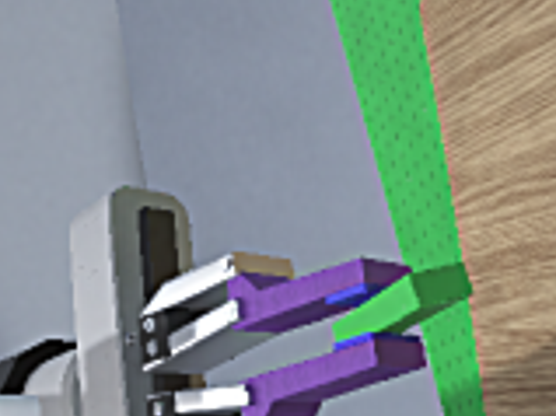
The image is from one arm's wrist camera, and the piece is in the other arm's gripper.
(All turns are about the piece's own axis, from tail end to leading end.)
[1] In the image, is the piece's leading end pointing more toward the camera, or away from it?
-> Toward
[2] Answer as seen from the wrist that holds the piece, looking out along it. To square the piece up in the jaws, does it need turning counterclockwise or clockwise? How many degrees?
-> Counterclockwise, 10 deg
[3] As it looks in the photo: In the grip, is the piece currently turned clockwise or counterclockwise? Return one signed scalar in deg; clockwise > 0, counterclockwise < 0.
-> -10
